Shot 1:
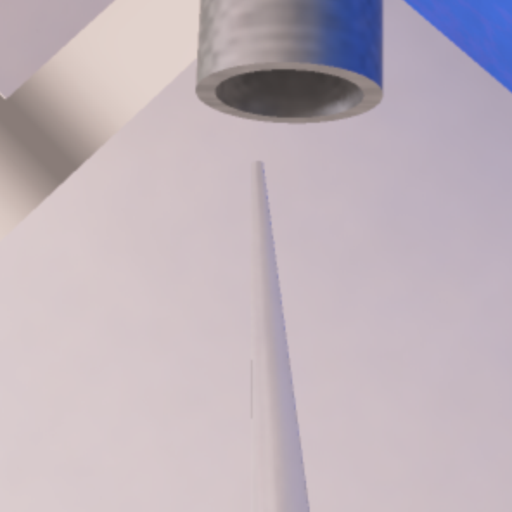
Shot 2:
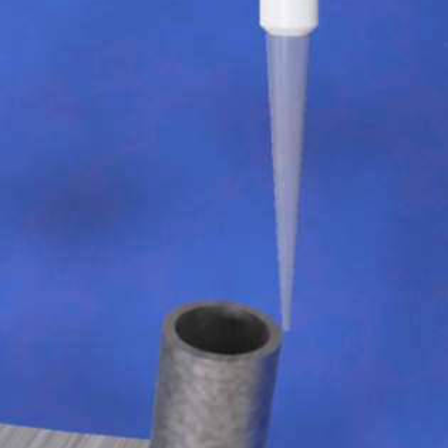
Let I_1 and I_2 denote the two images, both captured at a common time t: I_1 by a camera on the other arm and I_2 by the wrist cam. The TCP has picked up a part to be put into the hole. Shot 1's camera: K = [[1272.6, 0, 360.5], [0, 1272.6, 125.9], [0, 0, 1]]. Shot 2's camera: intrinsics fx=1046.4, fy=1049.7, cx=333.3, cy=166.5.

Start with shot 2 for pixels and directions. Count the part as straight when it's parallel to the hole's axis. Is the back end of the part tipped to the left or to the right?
left
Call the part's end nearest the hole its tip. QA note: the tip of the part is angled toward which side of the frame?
Right
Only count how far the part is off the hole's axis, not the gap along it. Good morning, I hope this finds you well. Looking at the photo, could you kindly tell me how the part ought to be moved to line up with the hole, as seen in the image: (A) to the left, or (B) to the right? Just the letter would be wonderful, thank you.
A
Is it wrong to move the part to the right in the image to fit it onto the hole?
Yes
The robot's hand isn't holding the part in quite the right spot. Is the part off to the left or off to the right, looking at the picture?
It's off to the right.
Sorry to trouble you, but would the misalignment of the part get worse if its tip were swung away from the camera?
No
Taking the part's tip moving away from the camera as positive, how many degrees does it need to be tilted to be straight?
7°
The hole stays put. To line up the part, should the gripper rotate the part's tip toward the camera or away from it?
Rotate the tip 7° away from the camera.
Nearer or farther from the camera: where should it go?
farther
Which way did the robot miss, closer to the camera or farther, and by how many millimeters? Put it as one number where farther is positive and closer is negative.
-4.0 mm
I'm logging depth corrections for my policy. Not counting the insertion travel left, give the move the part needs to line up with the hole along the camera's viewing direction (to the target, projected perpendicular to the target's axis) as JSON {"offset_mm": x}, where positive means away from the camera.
{"offset_mm": 4.0}
